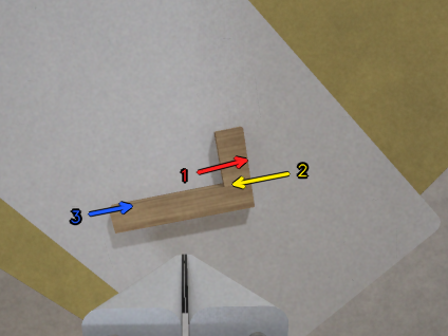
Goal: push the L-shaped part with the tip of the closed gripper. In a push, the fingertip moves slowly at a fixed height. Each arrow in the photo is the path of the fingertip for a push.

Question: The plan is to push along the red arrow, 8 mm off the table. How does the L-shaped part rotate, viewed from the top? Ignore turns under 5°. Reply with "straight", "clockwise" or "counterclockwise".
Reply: clockwise
